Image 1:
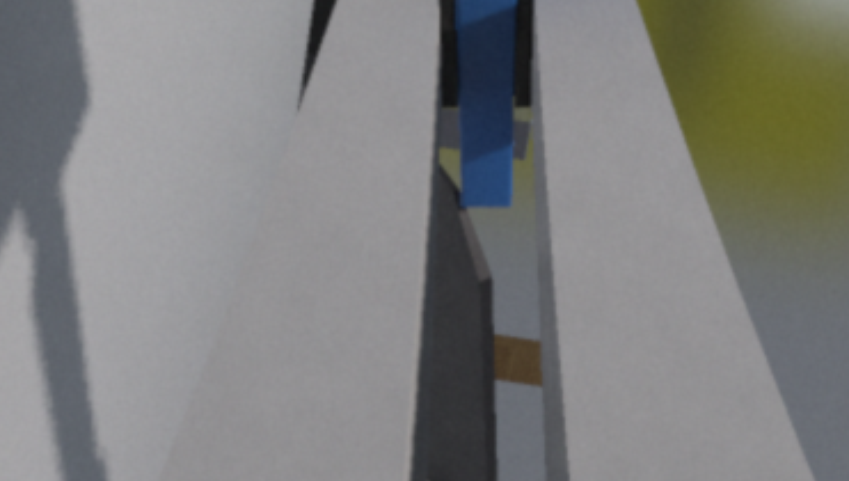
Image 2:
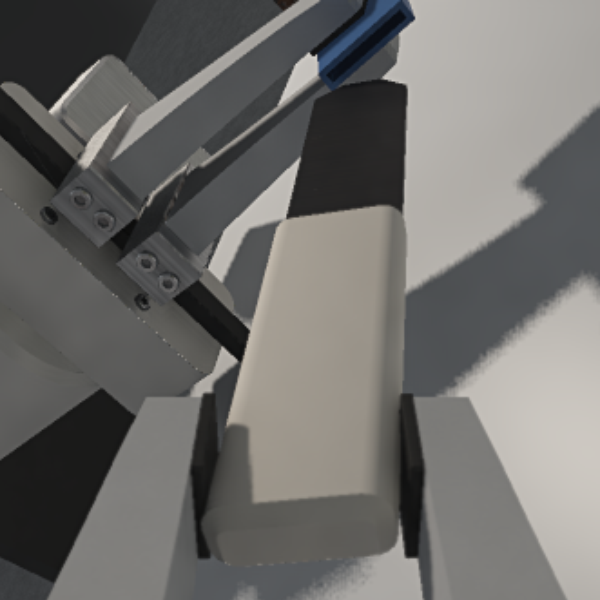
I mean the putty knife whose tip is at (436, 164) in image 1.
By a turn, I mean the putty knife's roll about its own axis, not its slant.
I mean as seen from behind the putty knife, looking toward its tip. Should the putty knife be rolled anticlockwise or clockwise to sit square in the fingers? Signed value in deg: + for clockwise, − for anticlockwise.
11
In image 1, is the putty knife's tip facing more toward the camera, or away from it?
toward
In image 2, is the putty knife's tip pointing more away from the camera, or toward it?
away
